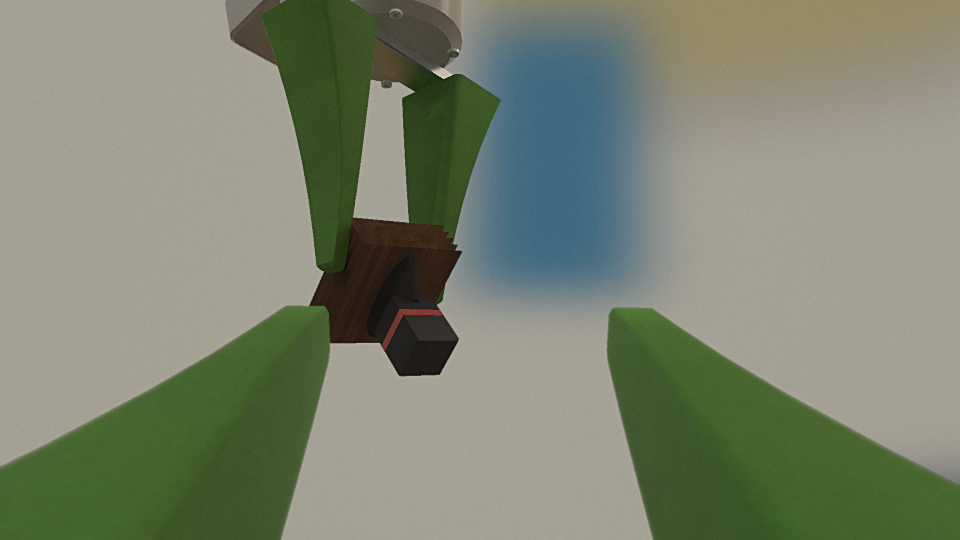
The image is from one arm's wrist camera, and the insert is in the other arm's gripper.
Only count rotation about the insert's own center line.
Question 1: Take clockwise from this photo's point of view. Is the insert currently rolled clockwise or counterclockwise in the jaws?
counterclockwise
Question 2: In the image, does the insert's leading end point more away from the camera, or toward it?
toward
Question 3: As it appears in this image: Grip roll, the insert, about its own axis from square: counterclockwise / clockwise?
counterclockwise
